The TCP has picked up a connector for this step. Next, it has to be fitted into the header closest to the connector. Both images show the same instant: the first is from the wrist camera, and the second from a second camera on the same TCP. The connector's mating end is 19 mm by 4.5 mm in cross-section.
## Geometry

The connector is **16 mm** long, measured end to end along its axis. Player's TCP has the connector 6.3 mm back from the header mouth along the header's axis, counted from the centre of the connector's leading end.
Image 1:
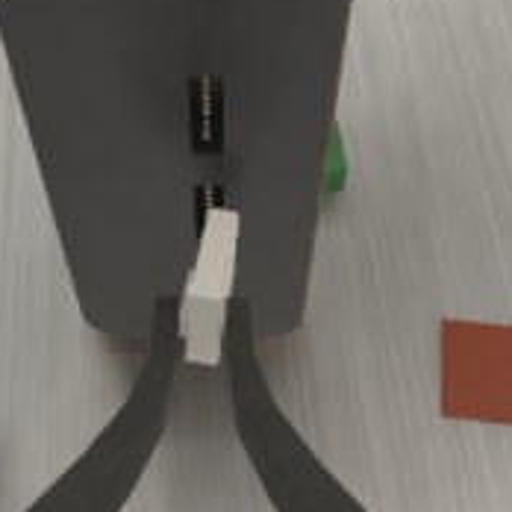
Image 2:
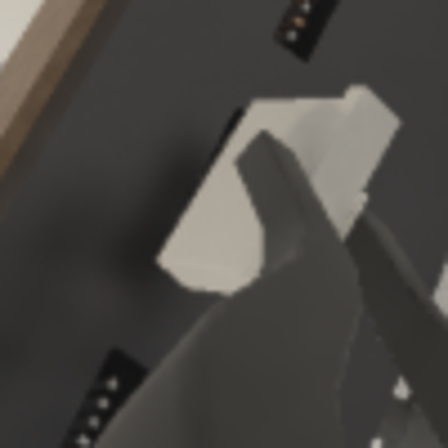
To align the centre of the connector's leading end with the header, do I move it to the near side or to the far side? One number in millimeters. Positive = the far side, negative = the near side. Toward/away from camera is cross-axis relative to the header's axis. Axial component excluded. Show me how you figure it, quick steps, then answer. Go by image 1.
Image 1: leading end at [221, 243], header at [209, 215]
Image 2: leading end at [221, 192], header at [215, 196]
Let g be the gap along the axis, d the offset away from image 1's camera, and s the offset to the right in image 1
s ≈ 2.1 mm
In image 1 it looks 4.4 mm out along the axis: 0.87 g + 0.49 d = 4.4
In image 2 it looks -0.2 mm across the axis (down is positive): -0.64 d - 0.77 s = -0.2
Solving: g = 6.3 mm, d = -2.2 mm
Final answer: +2.2
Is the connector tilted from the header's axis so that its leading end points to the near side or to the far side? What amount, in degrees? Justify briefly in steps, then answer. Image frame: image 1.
Leading end at [221, 243]
10 mm back along its center line: [210, 296]
If it were straight, that would be at [221, 300]
The difference has a component of 2.6 px to the near side
At about 2.74 px/mm, that's 2.6 / 2.74 = 0.9 mm
Its tail end leans asin(0.9 / 10) = 5° that way, so its leading end points to the far side
Final answer: 5 deg to the far side
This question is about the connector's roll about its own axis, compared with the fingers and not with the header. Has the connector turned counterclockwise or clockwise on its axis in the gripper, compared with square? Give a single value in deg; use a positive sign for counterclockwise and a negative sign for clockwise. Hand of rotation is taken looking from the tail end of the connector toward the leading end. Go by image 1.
-1
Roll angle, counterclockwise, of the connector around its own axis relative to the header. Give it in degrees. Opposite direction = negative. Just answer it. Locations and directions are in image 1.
-2
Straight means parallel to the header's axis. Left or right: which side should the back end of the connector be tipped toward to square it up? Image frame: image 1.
Right
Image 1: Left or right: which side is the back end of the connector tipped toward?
Left
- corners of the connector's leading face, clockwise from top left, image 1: [209, 206], [238, 211], [233, 276], [206, 271]
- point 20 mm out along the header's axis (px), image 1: [207, 327]
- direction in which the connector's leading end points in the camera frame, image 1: [0.21, -0.76, 0.61]
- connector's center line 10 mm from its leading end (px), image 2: [285, 195]
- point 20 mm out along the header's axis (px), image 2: [326, 162]
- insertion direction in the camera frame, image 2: [-0.38, 0.31, 0.87]
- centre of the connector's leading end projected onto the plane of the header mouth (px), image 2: [189, 201]
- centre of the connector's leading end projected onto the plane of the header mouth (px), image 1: [222, 209]
